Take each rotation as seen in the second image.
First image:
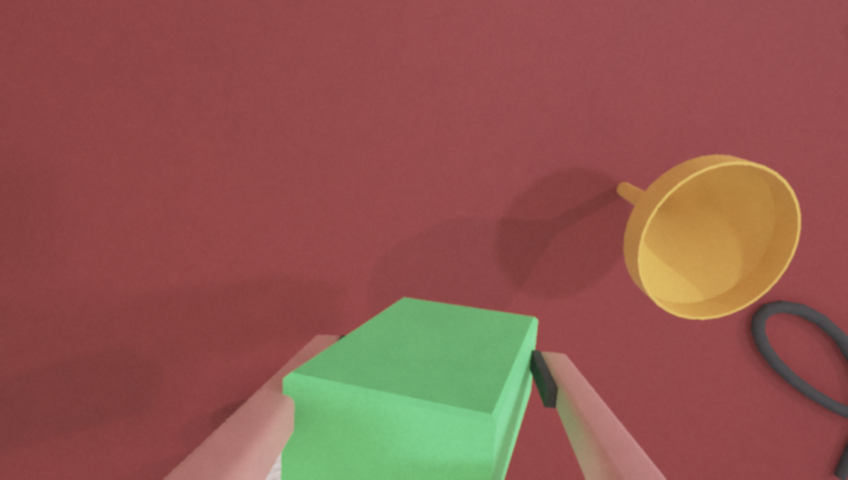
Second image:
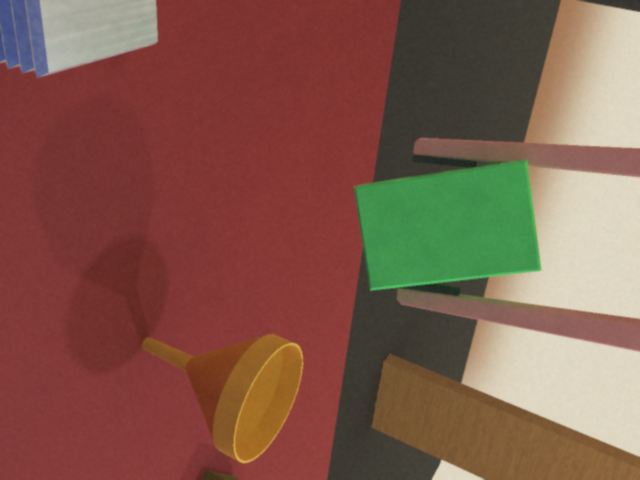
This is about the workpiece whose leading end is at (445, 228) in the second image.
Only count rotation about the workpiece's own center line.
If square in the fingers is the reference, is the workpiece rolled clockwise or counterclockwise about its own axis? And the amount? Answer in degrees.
counterclockwise, 15°
